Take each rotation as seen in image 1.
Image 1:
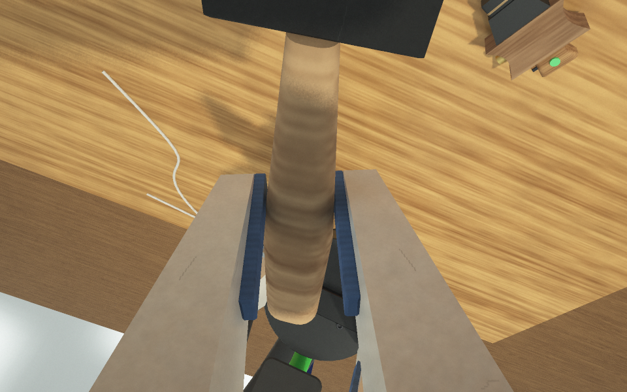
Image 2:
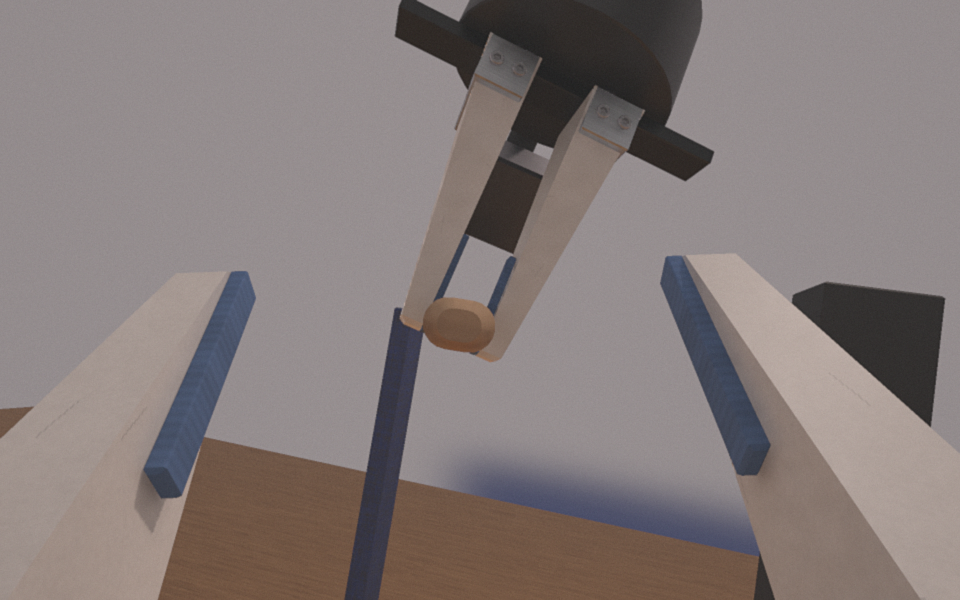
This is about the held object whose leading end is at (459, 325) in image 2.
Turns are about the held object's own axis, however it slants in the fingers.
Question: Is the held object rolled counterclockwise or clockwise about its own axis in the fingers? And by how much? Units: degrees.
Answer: 15° clockwise
